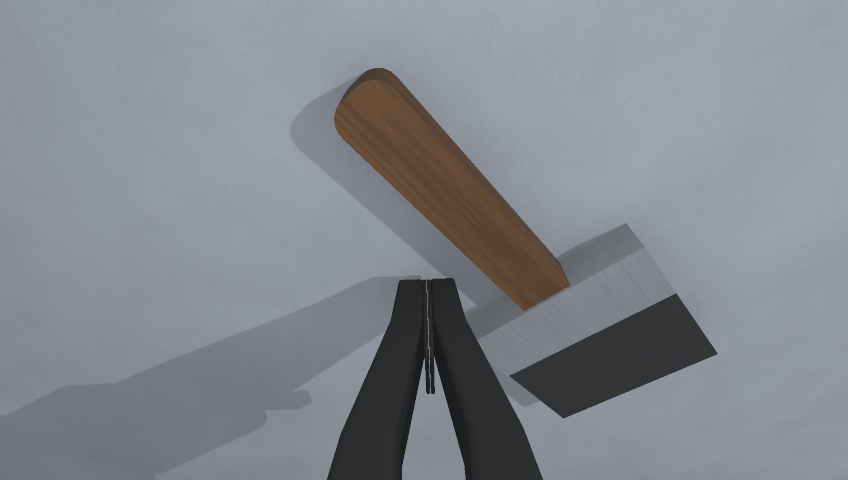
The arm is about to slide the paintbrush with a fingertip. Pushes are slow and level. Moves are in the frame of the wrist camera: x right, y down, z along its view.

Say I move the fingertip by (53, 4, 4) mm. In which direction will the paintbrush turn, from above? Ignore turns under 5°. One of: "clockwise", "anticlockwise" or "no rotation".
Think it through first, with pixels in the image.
The push goes from (427, 298) to (574, 308).
In the image, it goes mostly right.
The center of mass is at (557, 302). Projected to the push's height, it's at (559, 307).
The push's line passes through the center of mass.
Pushing right, through the center of mass, slides it with almost no turn.
Answer: no rotation
